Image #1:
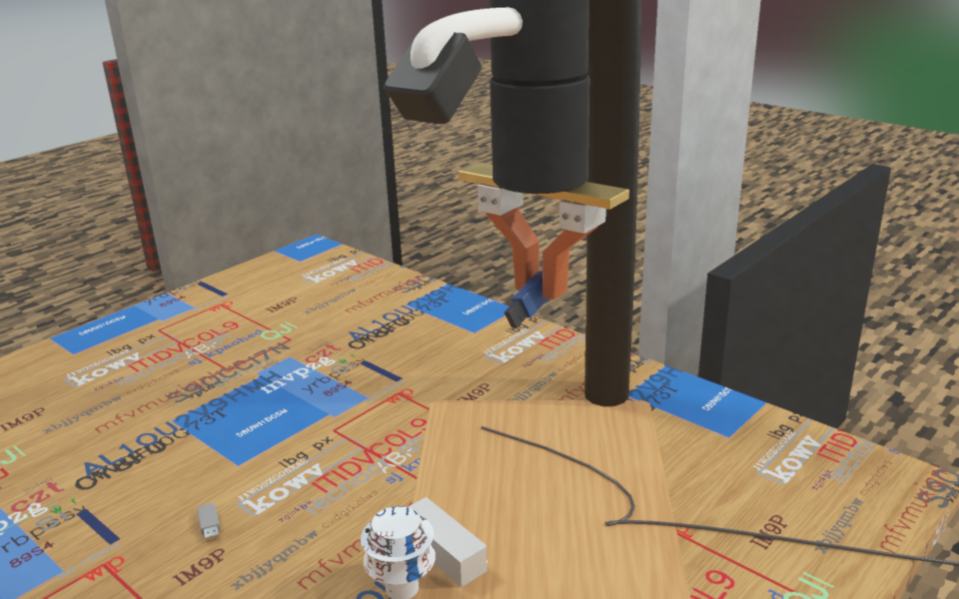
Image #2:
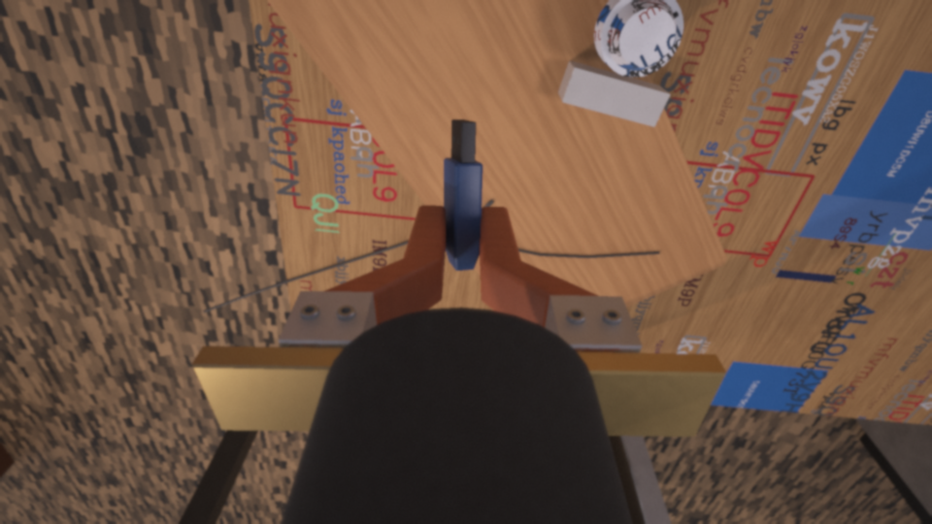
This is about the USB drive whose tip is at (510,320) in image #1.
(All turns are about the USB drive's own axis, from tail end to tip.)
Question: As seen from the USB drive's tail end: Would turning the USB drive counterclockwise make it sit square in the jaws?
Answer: yes
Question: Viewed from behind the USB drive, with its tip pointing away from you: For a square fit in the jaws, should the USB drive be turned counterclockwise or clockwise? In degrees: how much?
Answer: 17° counterclockwise
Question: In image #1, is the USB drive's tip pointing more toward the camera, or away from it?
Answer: toward
